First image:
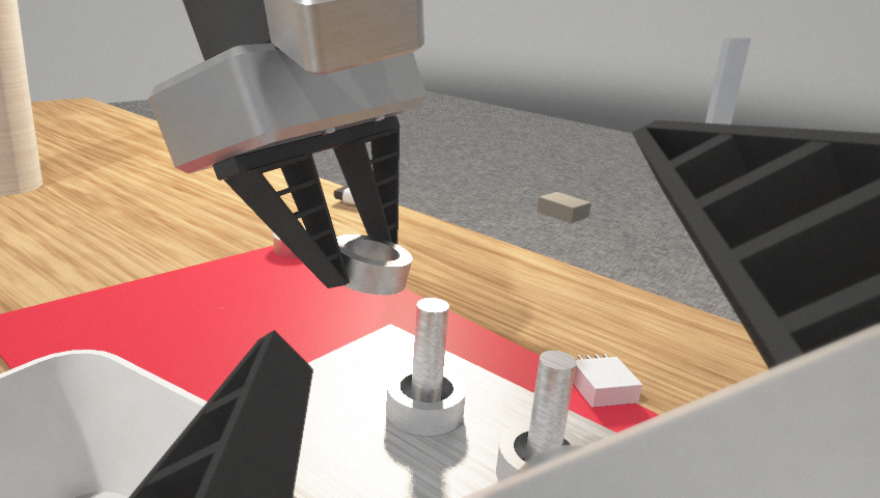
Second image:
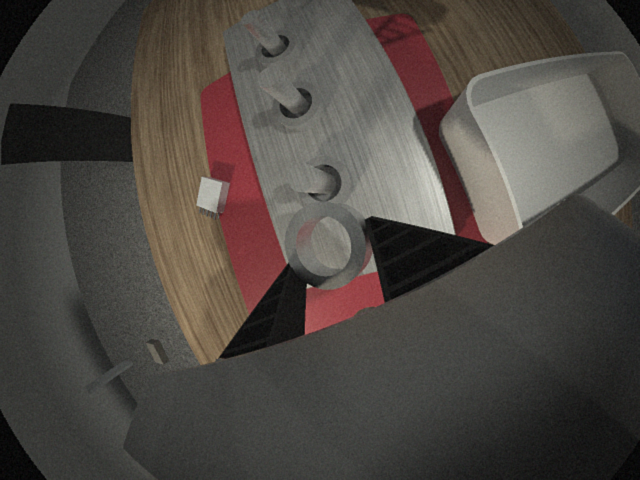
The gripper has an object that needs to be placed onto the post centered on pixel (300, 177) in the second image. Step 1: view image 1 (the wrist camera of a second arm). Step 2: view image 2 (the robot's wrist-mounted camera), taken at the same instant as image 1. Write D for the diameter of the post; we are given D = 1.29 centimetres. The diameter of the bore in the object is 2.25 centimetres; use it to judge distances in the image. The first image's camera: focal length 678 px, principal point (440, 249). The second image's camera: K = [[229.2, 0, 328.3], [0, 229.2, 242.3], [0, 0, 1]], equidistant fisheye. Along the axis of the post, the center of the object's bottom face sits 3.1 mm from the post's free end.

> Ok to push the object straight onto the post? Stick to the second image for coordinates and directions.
No. Swing the object's back end 5° down in the image and 10° towards the camera, pivoting on its leading end. Move the object 2.98 cm up in the image and 1.11 cm away from the camera. Then guide it straight on.
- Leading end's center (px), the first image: (366, 277)
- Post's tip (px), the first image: (432, 305)
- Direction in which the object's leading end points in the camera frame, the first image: [-0.25, 0.92, 0.31]
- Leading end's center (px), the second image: (334, 242)
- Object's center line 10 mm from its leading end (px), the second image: (324, 245)
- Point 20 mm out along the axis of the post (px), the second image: (281, 172)
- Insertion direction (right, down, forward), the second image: [0.23, -0.19, 0.96]
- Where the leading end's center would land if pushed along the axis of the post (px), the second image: (336, 241)
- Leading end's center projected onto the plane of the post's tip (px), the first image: (366, 284)
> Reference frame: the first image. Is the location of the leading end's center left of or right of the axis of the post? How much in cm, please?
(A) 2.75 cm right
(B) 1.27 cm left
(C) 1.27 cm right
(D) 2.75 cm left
D
